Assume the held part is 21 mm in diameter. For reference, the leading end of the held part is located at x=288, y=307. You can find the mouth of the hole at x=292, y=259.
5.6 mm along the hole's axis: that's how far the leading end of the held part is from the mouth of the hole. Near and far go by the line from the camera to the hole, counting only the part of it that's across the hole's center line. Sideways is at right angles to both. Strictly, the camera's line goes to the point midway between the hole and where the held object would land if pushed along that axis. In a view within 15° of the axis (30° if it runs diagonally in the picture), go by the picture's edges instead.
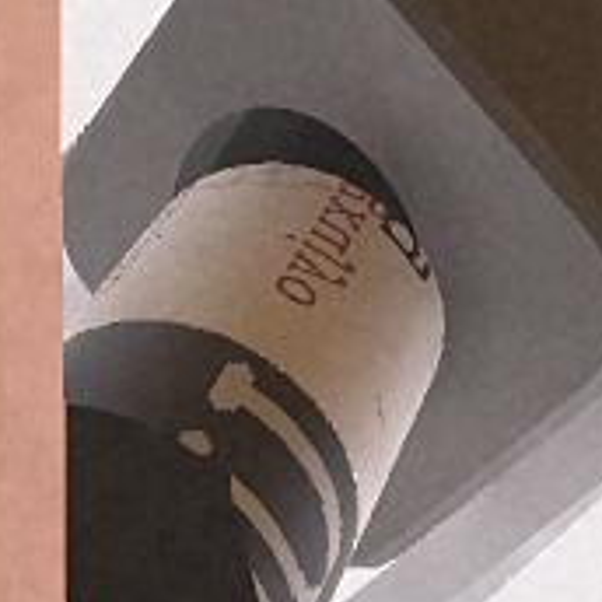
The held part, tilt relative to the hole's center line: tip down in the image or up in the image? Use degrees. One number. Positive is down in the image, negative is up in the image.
-14

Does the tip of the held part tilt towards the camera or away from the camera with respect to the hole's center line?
away

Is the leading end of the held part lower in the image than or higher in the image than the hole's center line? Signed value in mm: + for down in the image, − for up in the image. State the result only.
2.7

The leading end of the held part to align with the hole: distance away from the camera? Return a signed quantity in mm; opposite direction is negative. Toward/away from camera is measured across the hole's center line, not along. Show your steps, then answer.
Tip at x=288, y=307, hole at x=292, y=259
Gap along the axis ≈ 5.6 mm
Pushed straight in, it lands at x=338, y=277
Its miss has a component of 29.5 px towards the camera
Scale that way ≈ 10.64 px/mm
Offset = 29.5 / 10.64 = 2.8 mm
Answer: 2.8
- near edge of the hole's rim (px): x=397, y=195
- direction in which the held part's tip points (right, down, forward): [0.36, -0.47, 0.81]
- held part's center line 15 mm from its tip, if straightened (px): x=139, y=397
